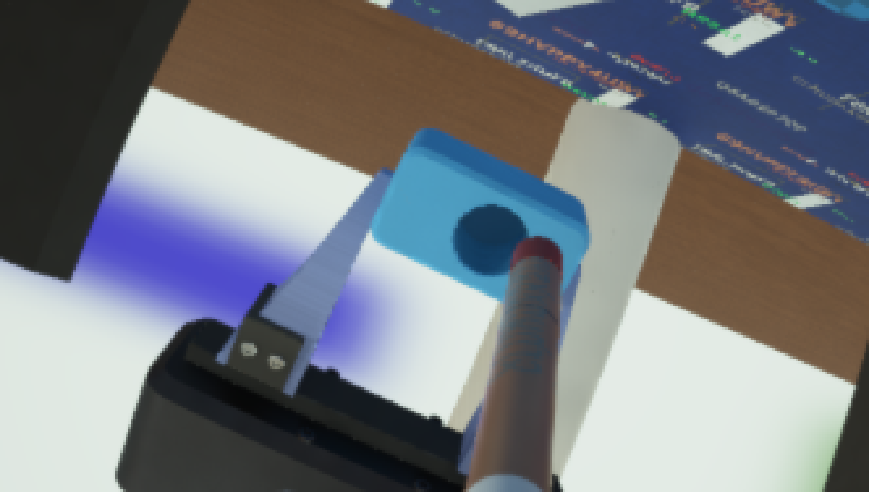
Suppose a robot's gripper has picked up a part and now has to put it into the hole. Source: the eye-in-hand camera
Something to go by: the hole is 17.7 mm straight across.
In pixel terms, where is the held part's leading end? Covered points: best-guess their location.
[538, 258]
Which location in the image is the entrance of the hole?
[491, 240]
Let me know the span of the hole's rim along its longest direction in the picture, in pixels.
75 px
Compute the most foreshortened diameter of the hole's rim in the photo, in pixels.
71 px
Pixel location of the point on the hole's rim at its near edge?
[492, 204]
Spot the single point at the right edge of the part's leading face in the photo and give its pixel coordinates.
[558, 259]
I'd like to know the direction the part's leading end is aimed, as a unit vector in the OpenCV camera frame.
[0.08, -0.37, 0.93]
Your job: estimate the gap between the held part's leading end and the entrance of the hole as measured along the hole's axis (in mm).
18.8 mm
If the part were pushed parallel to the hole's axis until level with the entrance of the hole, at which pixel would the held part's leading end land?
[537, 232]
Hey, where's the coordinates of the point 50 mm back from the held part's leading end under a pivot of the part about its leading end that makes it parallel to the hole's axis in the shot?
[541, 354]
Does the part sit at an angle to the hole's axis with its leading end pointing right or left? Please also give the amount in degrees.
right, 3°
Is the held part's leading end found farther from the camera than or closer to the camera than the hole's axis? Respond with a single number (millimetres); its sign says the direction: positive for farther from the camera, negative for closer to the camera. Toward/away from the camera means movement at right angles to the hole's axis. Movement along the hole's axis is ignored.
-2.5
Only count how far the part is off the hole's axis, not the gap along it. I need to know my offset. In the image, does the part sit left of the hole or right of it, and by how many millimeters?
Right of it, 10.7 mm
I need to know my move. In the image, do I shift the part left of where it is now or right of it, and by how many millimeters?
Left of it, 10.7 mm
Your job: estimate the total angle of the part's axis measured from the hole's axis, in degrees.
3°
